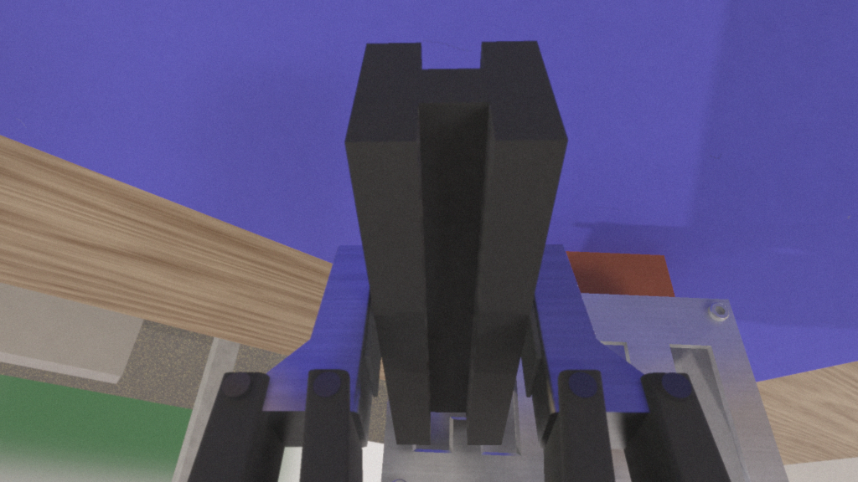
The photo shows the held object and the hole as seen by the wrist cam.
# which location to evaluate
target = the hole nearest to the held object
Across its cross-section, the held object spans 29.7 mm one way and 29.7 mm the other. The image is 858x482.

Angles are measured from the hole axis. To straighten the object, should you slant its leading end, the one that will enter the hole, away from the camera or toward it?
away
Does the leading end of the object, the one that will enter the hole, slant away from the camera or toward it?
toward
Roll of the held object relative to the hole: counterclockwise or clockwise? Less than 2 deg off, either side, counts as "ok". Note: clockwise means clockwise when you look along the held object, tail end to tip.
ok
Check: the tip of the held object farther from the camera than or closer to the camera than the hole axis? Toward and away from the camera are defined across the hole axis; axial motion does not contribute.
closer
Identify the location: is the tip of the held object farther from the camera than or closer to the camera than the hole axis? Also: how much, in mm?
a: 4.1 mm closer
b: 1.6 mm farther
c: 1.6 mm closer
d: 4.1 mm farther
c
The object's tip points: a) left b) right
b
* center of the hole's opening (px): (466, 398)
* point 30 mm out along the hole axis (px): (476, 366)
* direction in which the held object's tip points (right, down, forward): [0.02, 0.69, 0.72]
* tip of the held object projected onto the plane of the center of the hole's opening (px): (447, 399)
